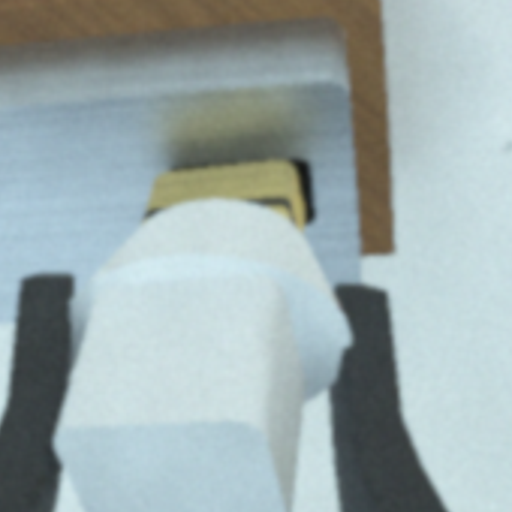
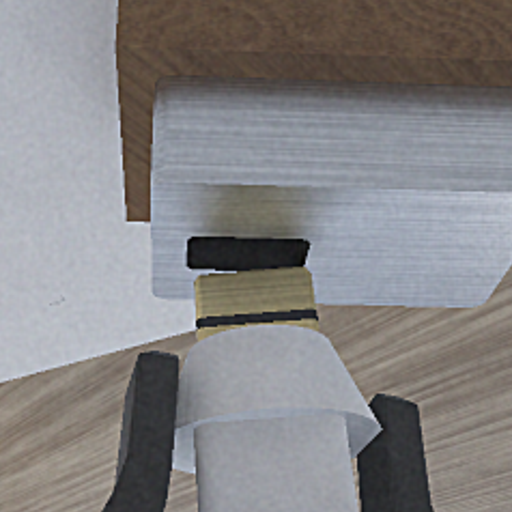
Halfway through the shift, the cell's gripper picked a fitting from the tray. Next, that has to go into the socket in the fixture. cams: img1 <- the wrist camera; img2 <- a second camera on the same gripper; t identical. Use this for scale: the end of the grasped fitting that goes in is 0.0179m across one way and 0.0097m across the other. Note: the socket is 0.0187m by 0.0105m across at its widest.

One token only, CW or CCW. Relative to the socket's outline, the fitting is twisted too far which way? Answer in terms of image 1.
CCW
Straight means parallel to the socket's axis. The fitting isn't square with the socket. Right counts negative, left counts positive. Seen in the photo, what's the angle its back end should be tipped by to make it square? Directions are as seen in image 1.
-3°
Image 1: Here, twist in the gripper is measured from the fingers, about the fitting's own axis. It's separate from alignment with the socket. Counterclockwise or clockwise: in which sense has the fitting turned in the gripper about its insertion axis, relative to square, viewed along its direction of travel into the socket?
Counterclockwise
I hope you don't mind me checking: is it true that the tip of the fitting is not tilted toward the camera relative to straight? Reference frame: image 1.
No
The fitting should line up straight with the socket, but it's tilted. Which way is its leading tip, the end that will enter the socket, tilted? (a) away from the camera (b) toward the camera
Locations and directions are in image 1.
b
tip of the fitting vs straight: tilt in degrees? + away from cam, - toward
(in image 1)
-4°
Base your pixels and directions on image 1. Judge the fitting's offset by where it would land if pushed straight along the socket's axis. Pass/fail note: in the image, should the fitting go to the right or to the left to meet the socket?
To the right
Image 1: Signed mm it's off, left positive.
1.5 mm
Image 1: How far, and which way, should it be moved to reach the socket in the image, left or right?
1.5 mm right
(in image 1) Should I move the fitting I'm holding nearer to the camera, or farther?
I should move it farther.
